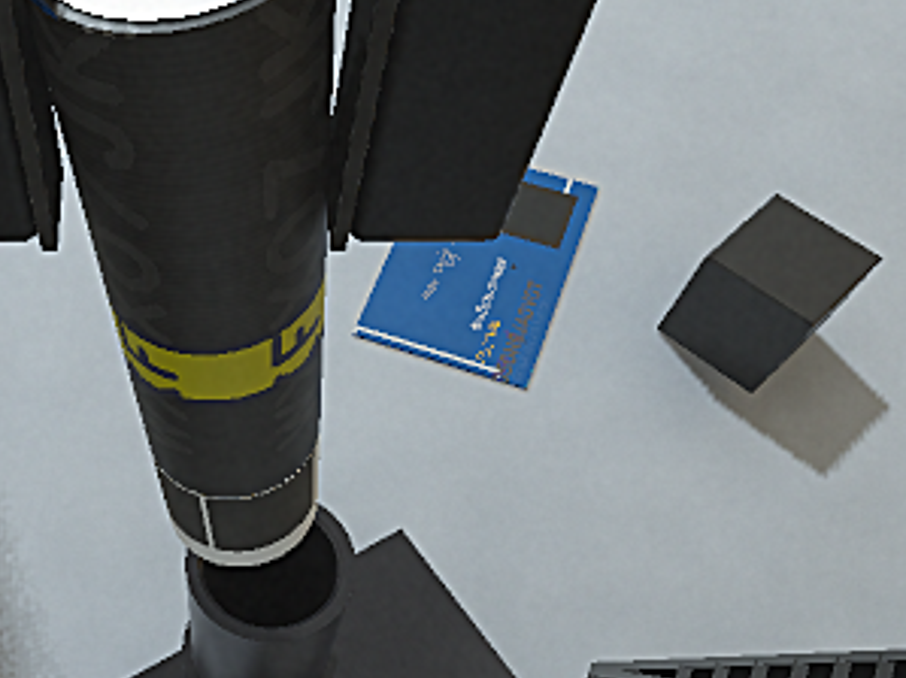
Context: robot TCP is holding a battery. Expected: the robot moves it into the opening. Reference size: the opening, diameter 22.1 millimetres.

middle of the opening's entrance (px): [270, 563]
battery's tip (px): [242, 500]
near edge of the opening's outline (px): [265, 625]
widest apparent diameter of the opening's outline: 136 px
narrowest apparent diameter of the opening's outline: 120 px
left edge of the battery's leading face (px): [169, 498]
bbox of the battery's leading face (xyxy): [169, 438, 317, 567]
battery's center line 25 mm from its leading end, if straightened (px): [247, 383]
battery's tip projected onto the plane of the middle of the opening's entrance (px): [239, 565]
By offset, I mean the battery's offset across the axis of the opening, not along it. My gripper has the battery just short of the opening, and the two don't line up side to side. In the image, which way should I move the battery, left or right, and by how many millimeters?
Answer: Right, 5.0 mm
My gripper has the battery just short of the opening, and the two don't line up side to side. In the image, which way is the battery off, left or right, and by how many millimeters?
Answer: Left, 5.0 mm
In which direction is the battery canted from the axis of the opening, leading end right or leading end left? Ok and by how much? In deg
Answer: right, 5°
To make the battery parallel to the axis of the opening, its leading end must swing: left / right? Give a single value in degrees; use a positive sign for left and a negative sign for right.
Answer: 5
